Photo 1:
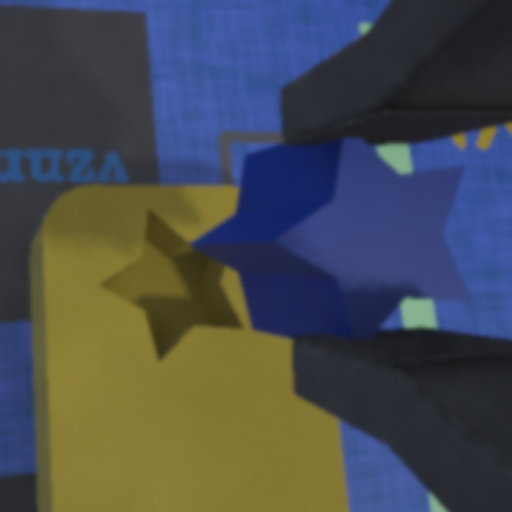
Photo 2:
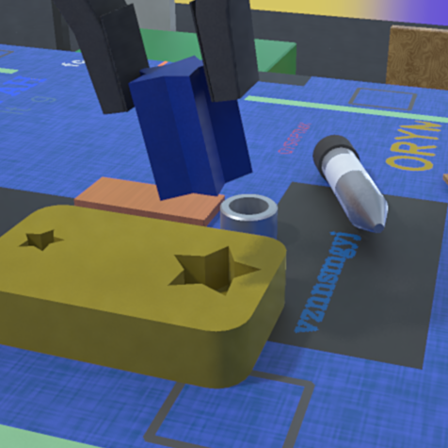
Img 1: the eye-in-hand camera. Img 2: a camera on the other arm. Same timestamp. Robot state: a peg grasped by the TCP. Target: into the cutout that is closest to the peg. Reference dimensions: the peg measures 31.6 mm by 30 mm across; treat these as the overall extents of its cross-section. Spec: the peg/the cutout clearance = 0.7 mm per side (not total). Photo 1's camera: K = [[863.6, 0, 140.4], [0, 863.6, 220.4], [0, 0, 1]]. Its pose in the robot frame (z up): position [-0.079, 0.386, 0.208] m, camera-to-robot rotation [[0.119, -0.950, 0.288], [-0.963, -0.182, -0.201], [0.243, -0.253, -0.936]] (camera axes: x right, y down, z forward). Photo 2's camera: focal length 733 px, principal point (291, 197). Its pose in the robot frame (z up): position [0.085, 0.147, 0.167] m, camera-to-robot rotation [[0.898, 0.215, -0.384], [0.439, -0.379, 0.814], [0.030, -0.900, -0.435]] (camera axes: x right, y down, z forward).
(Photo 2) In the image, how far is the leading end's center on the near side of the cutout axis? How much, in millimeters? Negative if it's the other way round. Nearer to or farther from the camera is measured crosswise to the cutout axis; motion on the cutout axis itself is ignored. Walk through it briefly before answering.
Photo 2: leading end at (203, 182), cutout at (211, 269)
Photo 1: leading end at (274, 241), cutout at (177, 283)
Let g be the gap along the axis, d the offset away from photo 2's camera, and s the offset to the right in photo 2
s ≈ -2.2 mm
In photo 2 it looks 28.4 mm out along the axis: 0.85 g + 0.52 d = 28.4
In photo 1 it looks 18.9 mm out along the axis: 0.34 g - 0.93 d + 0.14 s = 18.9
Solving: g = 37.6 mm, d = -6.9 mm
Answer: 6.9

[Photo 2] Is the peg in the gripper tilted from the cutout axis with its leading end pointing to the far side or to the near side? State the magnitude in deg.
5° to the near side
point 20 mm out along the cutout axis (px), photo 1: (206, 264)
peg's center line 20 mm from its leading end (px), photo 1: (325, 239)
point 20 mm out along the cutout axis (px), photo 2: (210, 219)
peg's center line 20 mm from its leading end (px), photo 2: (189, 124)
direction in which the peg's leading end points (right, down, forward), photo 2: [0.18, 0.91, 0.37]
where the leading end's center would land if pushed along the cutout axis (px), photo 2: (205, 280)
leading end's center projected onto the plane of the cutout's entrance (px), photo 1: (209, 280)
